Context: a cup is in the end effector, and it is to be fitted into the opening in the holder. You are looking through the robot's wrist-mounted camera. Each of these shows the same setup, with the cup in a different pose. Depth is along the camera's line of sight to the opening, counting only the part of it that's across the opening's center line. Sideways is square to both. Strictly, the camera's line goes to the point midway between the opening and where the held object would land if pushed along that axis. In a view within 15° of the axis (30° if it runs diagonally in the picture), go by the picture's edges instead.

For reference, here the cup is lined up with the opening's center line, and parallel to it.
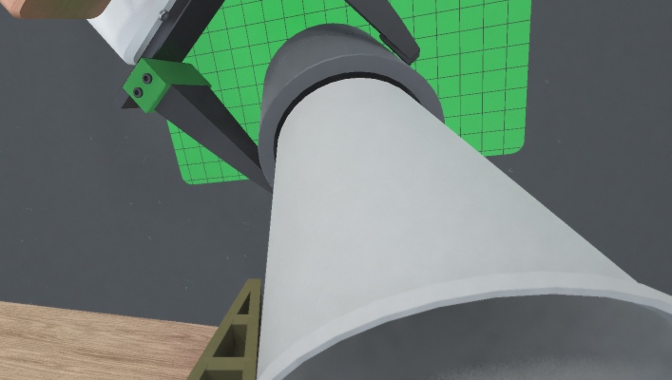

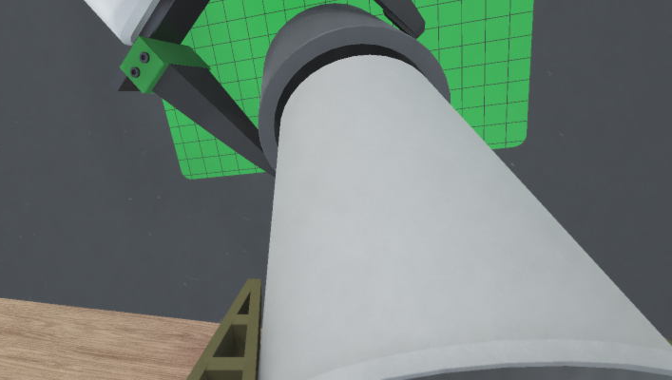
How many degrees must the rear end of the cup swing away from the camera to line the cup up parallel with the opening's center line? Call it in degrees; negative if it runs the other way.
-7
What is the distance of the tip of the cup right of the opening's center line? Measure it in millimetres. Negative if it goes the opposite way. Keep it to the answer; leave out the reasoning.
0.7
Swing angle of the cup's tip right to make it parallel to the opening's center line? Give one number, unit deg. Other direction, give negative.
-5
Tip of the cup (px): (357, 130)
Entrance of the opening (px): (353, 125)

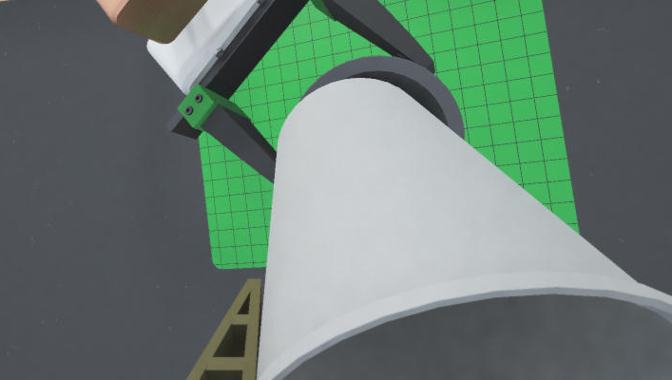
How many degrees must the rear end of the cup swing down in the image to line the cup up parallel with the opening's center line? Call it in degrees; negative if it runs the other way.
-20
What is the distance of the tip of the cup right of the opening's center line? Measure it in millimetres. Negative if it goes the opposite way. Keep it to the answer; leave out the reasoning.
-9.7
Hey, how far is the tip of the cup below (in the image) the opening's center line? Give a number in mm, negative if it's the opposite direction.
0.8
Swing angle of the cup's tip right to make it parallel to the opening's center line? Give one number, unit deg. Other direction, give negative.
6
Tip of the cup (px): (351, 151)
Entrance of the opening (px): (373, 144)

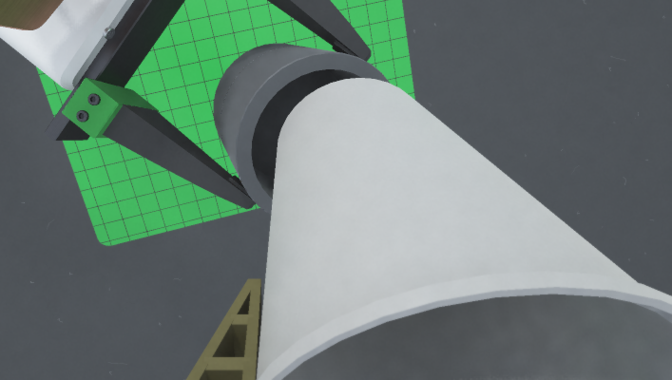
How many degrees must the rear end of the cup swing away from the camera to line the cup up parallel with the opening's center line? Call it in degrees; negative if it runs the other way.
8
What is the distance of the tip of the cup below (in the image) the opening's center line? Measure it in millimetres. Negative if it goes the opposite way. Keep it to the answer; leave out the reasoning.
-4.2
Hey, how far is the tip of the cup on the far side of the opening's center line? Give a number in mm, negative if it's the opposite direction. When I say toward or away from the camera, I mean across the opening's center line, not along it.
5.3
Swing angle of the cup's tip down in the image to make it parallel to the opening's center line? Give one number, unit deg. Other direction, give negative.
17
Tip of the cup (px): (351, 151)
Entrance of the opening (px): (324, 145)

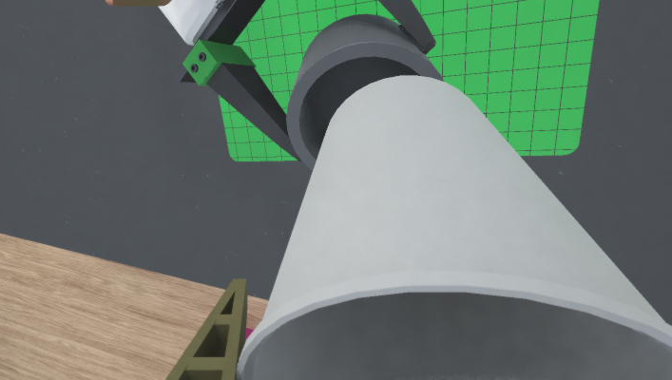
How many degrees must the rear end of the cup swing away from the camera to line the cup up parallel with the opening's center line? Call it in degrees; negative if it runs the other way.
2
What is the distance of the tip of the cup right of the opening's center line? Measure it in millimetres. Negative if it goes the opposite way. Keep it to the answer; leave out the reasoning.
10.8
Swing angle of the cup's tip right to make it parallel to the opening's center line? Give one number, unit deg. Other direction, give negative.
-3
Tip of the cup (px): (400, 149)
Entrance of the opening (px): (365, 123)

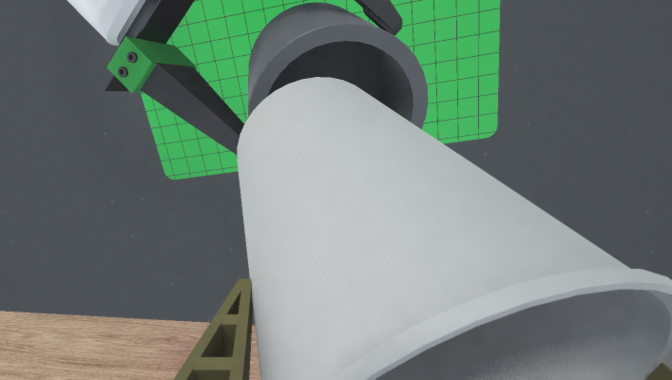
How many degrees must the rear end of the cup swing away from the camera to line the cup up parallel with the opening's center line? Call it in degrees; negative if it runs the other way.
-4
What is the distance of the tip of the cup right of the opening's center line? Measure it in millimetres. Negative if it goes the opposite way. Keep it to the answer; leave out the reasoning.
-13.3
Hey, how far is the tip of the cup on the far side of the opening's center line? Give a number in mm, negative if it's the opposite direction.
2.1
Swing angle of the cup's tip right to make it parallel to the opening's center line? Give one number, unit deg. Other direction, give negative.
7
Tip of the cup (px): (312, 151)
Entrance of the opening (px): (338, 118)

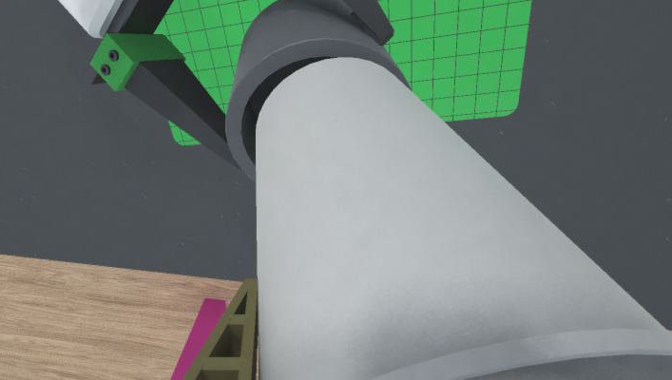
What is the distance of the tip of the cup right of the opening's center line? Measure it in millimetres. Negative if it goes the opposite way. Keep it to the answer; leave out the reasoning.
4.7
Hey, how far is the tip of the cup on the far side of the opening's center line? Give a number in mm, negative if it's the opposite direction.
-1.7
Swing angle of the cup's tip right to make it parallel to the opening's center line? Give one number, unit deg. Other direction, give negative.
6
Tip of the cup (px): (333, 132)
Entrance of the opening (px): (319, 132)
